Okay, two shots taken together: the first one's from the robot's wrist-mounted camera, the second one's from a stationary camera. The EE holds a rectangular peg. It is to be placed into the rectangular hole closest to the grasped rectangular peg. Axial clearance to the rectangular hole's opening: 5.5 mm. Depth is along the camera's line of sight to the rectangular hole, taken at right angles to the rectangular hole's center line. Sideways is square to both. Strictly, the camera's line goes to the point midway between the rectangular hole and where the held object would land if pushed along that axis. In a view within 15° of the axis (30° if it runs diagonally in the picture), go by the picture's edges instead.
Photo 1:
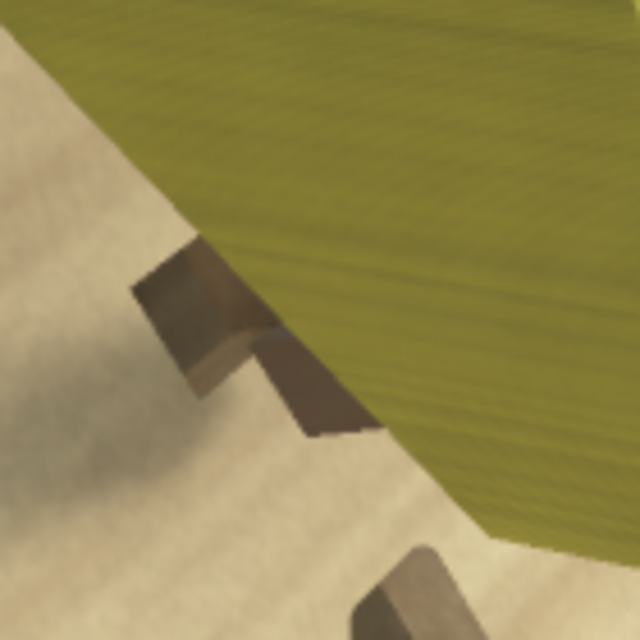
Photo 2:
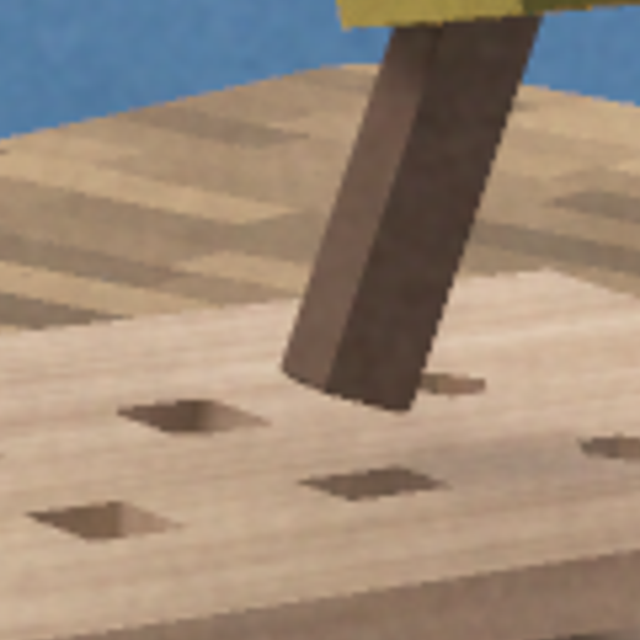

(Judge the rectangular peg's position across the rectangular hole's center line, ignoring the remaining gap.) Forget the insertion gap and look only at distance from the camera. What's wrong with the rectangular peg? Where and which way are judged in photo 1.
Too far from the camera.
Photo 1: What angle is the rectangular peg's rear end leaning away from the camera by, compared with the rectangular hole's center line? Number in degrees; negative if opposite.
-18
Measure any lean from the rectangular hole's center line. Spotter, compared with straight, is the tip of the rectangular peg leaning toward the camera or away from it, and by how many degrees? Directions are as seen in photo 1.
Away from the camera, 18°
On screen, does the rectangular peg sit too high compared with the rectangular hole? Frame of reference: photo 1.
No
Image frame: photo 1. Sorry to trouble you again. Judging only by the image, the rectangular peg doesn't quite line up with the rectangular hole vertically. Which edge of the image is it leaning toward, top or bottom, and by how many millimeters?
Bottom, 3.7 mm
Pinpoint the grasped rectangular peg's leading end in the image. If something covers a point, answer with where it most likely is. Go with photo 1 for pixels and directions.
[333, 349]
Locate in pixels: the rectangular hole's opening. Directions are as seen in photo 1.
[218, 301]
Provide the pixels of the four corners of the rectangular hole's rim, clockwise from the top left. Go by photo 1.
[128, 288], [237, 204], [301, 314], [199, 401]
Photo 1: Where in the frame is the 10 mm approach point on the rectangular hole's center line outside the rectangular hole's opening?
[358, 260]
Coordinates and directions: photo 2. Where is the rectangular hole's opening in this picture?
[374, 483]
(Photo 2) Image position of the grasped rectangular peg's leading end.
[343, 395]
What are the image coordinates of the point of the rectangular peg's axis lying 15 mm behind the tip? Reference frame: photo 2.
[411, 192]
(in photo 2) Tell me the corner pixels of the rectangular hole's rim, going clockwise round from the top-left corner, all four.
[293, 480], [398, 466], [454, 486], [349, 501]
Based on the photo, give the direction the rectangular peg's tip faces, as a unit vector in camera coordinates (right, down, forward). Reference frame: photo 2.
[-0.34, 0.93, 0.14]
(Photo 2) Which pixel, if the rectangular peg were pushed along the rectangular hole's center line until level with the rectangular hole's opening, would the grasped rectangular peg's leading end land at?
[340, 471]
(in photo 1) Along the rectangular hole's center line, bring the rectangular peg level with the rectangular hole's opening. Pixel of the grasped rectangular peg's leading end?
[258, 369]
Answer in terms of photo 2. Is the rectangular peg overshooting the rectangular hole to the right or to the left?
left
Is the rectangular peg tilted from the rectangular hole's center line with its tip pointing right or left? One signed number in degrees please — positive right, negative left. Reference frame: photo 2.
-16
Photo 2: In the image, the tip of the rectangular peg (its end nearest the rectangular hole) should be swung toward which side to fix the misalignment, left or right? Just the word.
right
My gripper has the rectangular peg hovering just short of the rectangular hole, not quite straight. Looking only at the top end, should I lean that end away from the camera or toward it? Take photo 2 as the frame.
Toward the camera.
